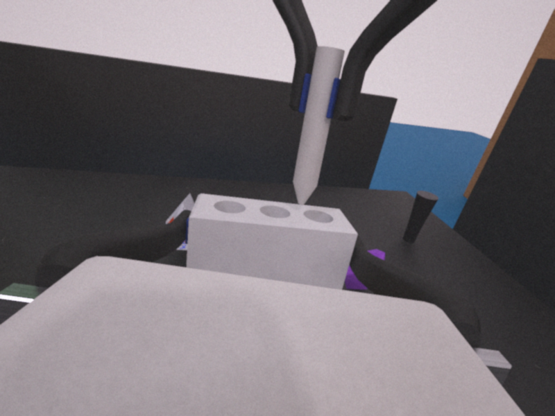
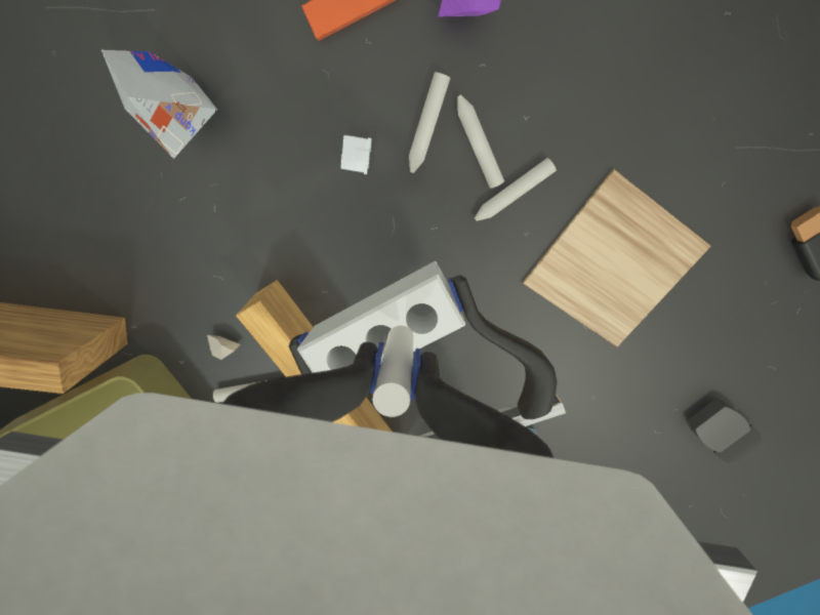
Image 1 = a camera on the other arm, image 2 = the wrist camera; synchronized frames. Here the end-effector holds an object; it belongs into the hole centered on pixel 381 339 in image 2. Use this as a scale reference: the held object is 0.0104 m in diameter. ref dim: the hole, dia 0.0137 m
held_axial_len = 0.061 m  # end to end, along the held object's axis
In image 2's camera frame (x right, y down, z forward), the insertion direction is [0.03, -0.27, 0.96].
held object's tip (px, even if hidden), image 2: [402, 330]
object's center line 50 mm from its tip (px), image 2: [394, 382]
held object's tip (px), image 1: [301, 203]

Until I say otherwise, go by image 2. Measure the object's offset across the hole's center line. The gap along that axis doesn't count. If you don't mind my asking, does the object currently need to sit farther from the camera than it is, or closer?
farther

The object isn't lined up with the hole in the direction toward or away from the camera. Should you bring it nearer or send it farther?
Farther

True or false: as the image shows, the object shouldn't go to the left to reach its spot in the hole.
False

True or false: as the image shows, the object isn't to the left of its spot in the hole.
True
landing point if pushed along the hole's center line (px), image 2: [402, 326]
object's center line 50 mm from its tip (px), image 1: [324, 82]
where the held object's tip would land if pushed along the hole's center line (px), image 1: [299, 213]
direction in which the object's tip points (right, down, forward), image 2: [0.03, -0.27, 0.96]
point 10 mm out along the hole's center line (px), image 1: [278, 190]
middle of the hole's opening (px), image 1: [275, 211]
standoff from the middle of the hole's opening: 4.8 mm
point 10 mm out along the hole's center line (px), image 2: [379, 348]
